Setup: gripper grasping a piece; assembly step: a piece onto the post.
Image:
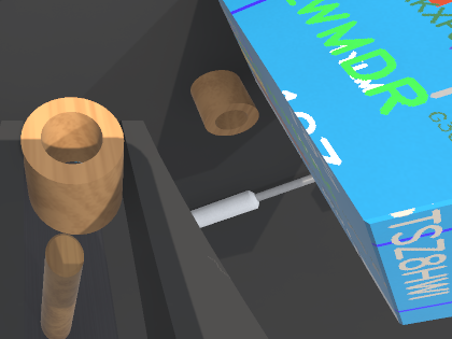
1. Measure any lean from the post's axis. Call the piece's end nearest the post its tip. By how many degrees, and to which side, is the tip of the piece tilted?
7° to the right

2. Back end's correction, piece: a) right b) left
a

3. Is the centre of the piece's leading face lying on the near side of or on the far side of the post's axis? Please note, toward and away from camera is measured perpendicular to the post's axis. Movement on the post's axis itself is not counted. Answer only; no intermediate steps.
Near side

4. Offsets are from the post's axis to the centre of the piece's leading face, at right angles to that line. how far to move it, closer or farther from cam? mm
farther, 2.5 mm

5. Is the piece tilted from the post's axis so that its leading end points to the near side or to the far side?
Near side
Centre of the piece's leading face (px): [74, 186]
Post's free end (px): [64, 253]
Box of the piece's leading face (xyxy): [28, 146, 122, 235]
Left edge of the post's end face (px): [48, 249]
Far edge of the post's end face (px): [67, 235]
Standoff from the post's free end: 40.8 mm
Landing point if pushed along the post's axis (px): [64, 263]
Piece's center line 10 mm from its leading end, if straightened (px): [77, 162]
